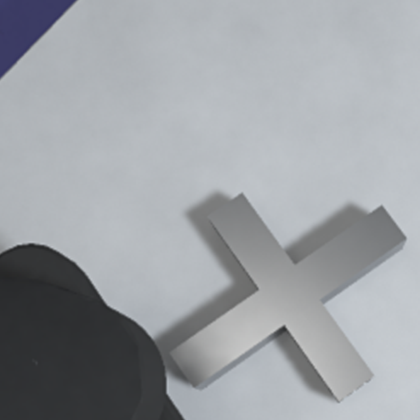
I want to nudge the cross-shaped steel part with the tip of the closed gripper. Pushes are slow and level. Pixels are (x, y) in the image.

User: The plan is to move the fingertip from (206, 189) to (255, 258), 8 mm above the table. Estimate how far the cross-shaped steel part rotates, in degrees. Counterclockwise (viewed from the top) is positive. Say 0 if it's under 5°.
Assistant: 0
